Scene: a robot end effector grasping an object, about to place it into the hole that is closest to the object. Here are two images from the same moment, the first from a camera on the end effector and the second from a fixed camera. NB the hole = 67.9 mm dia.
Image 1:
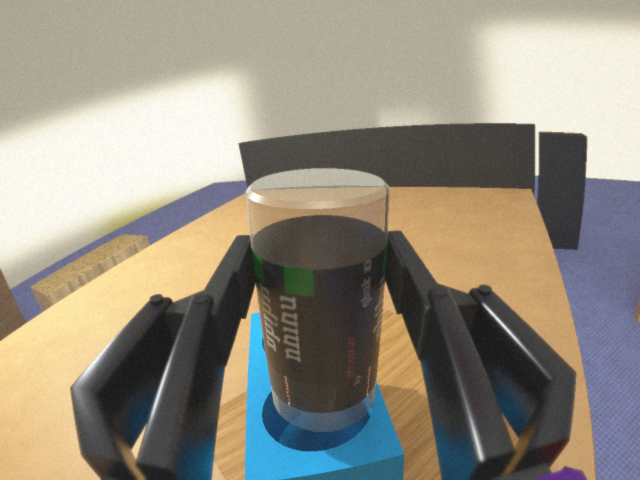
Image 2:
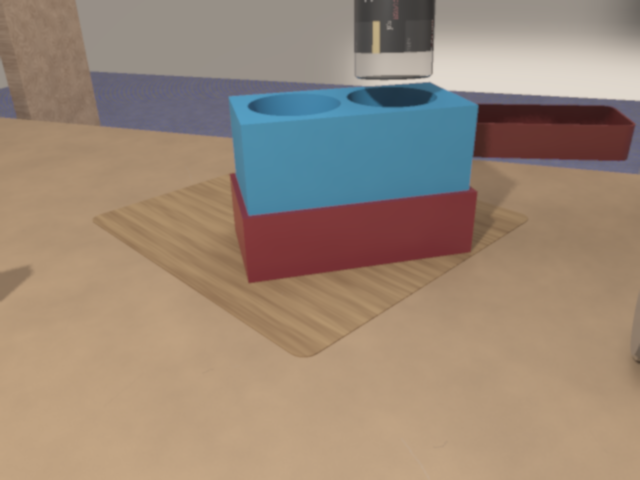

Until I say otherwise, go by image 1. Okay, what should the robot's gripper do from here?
Tilt the object's tail end 7 degrees to the left, pivoting on its leading end. Move the object 5.8 mm to the left. Then push it straight in.
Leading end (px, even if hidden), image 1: (323, 394)
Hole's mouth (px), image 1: (316, 406)
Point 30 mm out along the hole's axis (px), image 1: (308, 372)
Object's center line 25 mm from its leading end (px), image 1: (322, 363)
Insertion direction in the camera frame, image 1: [0.15, 0.91, 0.38]
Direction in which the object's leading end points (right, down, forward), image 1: [0.03, 0.92, 0.39]
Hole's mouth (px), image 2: (391, 96)
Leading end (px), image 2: (393, 77)
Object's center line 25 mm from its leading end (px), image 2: (393, 42)
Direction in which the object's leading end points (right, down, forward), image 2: [0.03, 0.94, 0.34]
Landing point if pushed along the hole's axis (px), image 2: (392, 94)
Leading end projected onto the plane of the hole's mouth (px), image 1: (326, 407)
